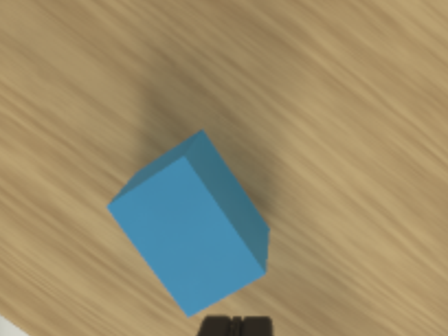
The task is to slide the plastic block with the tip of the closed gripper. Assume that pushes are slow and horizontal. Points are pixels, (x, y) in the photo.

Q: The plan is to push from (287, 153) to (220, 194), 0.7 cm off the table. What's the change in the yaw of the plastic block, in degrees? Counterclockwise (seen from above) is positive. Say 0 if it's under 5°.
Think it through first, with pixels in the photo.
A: In the photo, it goes mostly left.
The center of mass is at (195, 218). Projected to the push's height, it's at (201, 204).
The push's line passes through the center of mass.
Pushing left, through the center of mass, slides it with almost no turn.
Answer: 0
